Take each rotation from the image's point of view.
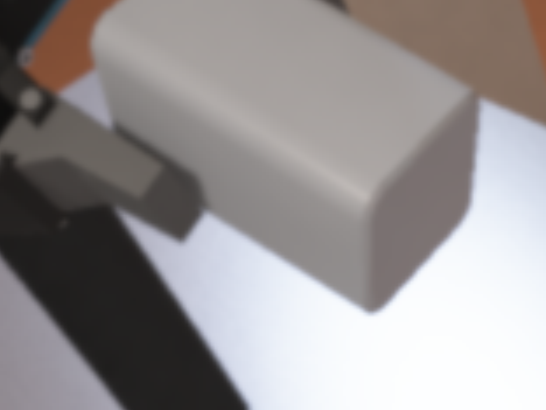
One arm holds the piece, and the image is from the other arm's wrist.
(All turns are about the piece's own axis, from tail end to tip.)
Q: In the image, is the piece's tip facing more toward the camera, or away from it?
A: Toward
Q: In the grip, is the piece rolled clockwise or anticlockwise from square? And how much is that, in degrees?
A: 19 degrees clockwise
